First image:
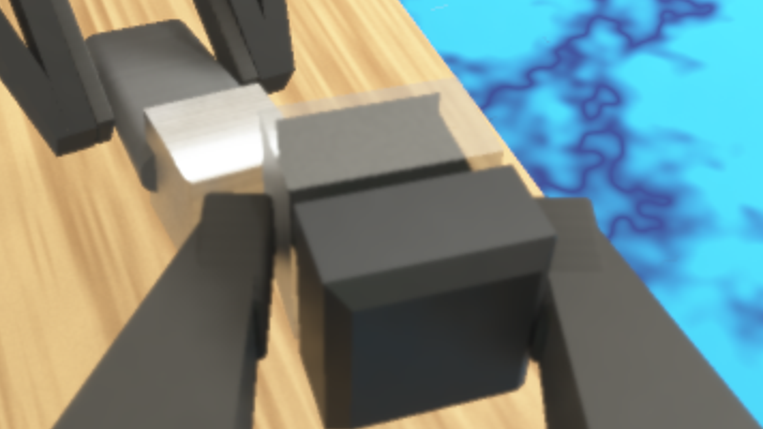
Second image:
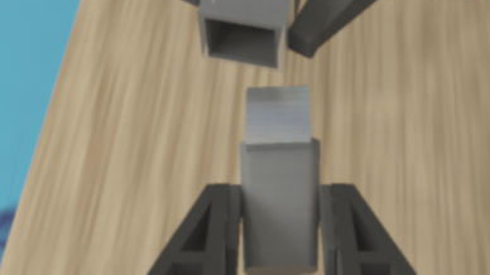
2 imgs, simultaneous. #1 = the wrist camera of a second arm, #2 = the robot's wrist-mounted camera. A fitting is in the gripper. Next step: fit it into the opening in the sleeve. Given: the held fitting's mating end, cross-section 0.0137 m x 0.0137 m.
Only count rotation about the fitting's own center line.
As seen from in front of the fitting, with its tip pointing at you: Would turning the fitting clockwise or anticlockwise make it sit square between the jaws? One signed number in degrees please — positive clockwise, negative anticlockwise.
-4.2

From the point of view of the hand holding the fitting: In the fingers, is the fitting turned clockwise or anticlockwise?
anticlockwise

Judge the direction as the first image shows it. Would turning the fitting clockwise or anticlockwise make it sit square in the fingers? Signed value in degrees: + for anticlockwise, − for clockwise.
+4.2

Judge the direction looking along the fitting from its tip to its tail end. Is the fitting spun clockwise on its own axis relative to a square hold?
yes

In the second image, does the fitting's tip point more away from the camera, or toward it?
away
